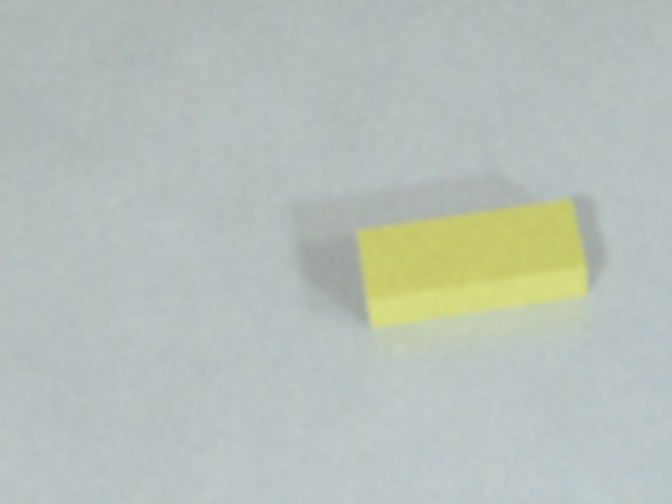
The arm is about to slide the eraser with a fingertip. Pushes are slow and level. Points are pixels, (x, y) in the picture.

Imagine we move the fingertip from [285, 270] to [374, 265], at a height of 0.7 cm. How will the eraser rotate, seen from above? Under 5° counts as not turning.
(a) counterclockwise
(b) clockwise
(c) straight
c
